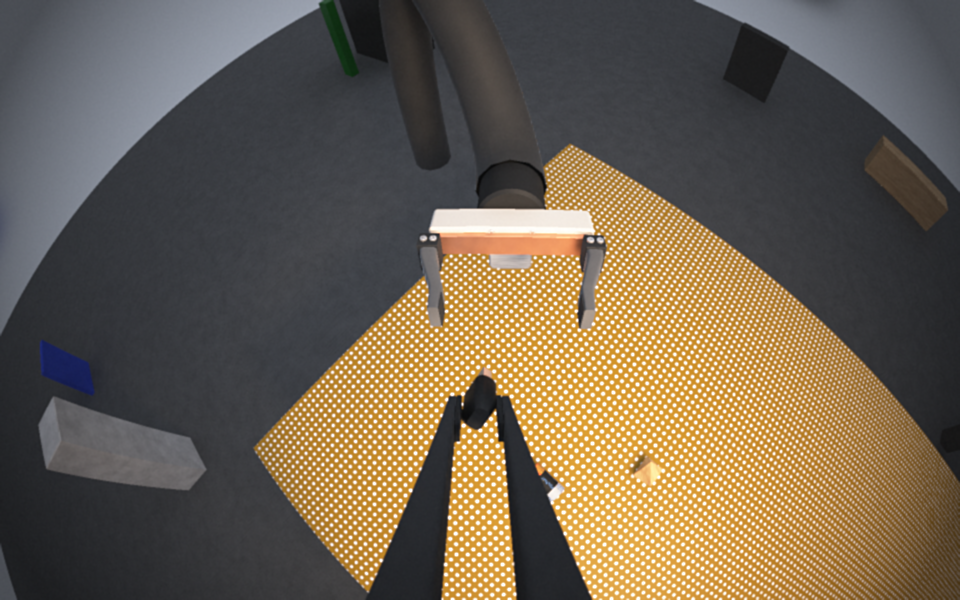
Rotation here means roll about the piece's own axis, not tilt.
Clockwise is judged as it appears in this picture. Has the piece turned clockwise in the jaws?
Yes
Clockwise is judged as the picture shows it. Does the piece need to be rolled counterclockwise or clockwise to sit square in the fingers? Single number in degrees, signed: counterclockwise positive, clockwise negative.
31
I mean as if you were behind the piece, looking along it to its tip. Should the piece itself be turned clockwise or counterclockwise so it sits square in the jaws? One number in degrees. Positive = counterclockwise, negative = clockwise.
31
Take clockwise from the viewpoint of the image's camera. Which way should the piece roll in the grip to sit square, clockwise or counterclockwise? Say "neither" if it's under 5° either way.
Counterclockwise
